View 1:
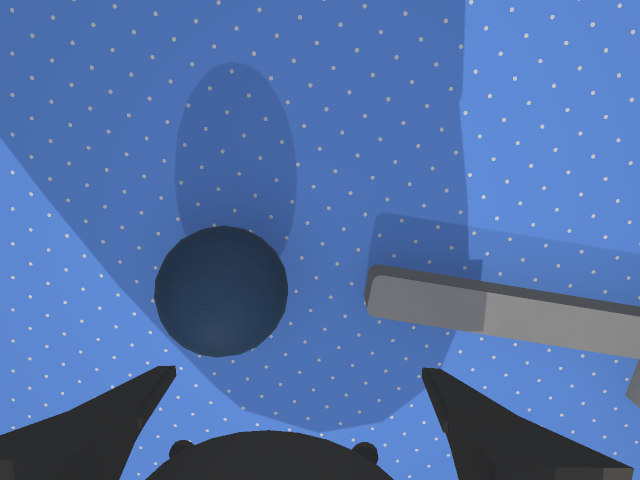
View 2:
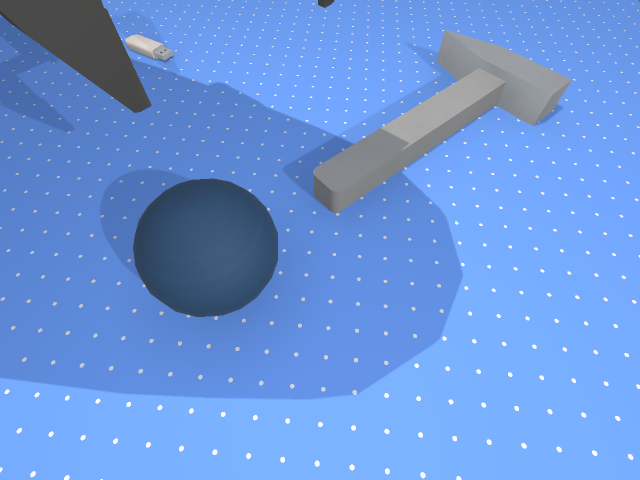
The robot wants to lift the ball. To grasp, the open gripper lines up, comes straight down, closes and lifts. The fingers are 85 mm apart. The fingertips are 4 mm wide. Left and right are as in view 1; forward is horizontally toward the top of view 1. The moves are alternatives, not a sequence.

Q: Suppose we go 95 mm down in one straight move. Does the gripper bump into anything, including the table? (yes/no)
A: yes

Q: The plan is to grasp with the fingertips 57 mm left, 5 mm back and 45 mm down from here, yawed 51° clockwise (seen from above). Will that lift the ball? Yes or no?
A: No
